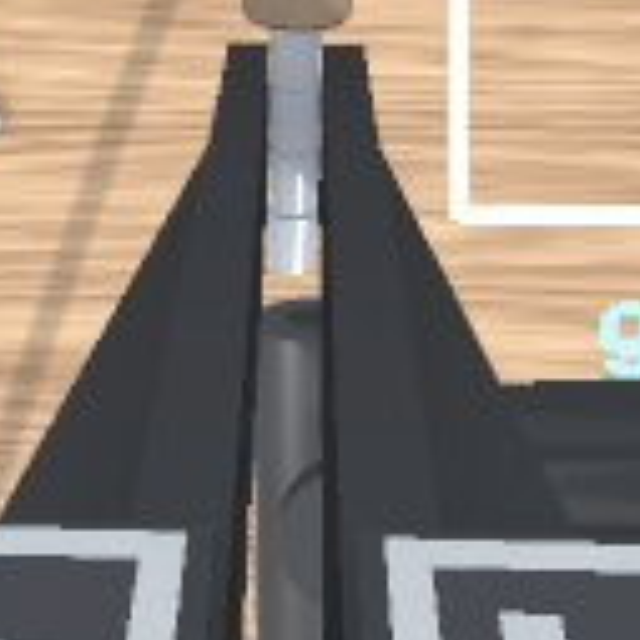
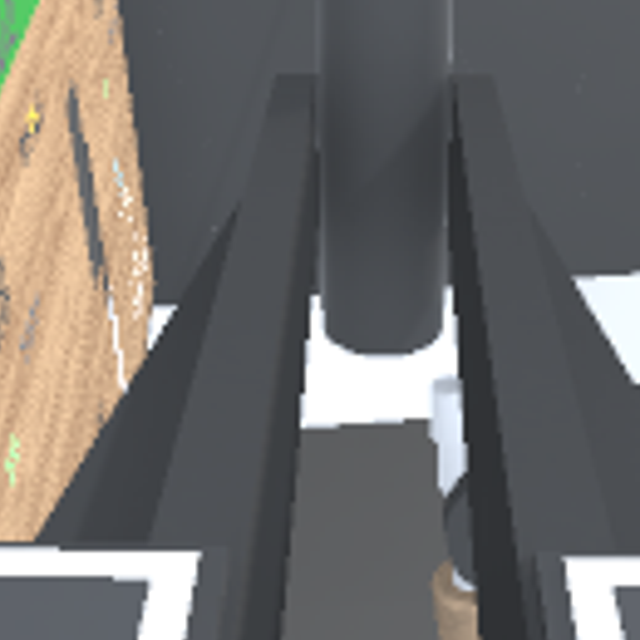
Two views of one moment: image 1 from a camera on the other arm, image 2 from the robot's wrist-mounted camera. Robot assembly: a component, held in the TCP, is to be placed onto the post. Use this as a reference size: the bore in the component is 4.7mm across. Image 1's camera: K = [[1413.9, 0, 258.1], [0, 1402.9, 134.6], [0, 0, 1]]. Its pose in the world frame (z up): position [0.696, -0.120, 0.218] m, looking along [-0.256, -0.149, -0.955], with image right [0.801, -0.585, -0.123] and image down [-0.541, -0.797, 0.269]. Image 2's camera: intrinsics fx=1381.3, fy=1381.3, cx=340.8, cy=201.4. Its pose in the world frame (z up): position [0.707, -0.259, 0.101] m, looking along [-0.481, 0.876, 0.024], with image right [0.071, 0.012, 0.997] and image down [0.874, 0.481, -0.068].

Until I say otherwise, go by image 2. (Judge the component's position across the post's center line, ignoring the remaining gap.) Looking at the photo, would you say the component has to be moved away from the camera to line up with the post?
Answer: Yes
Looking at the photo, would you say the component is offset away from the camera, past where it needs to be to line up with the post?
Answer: No
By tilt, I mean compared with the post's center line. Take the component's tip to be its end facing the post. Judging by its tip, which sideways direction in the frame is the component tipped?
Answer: Left
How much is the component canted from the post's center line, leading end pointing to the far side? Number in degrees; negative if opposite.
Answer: 2
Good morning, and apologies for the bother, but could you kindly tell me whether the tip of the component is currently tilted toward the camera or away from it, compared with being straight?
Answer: Away
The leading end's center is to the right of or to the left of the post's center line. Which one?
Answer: left
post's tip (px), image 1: (291, 265)
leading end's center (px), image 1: (310, 317)
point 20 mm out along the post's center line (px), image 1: (287, 473)
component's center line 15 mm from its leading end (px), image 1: (311, 477)
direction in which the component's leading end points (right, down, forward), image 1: [-0.01, -0.97, -0.23]
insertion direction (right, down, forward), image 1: [0.01, -0.93, -0.37]
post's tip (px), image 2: (449, 384)
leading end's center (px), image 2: (382, 326)
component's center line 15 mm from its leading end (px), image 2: (383, 163)
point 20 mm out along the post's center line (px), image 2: (419, 173)
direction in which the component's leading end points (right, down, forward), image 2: [0.01, 0.90, 0.44]
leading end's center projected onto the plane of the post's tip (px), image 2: (394, 401)
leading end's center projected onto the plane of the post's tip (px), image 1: (312, 239)
